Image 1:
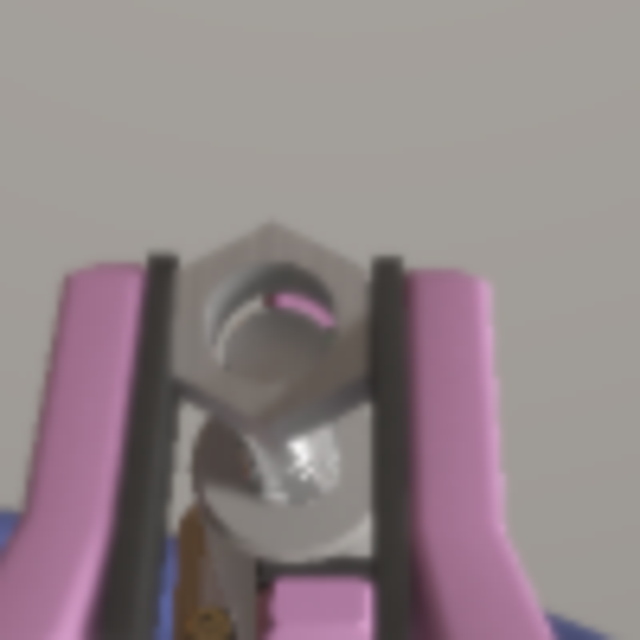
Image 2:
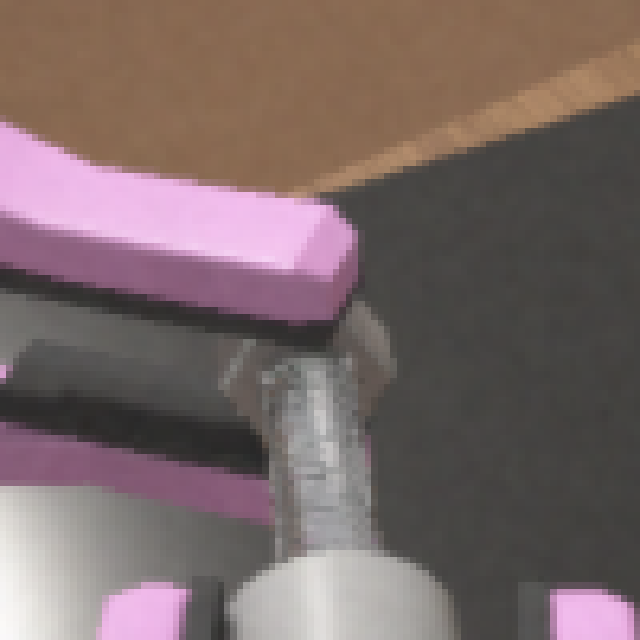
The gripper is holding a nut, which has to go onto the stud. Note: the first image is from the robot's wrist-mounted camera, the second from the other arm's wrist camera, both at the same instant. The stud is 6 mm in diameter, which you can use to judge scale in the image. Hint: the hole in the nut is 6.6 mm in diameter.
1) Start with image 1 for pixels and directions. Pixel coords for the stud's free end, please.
(280, 354)

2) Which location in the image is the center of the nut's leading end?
(278, 353)

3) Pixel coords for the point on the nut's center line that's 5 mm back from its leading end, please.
(270, 321)

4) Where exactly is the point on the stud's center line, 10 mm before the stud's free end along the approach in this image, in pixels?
(272, 286)

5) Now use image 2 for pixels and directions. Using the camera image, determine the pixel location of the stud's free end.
(309, 390)

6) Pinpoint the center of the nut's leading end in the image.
(307, 384)

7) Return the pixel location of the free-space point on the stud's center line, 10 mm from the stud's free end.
(299, 297)

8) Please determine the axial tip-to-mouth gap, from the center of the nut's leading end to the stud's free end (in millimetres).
1

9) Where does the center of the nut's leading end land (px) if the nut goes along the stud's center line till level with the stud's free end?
(307, 391)

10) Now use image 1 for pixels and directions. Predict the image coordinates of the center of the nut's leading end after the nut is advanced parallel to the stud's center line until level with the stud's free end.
(279, 357)
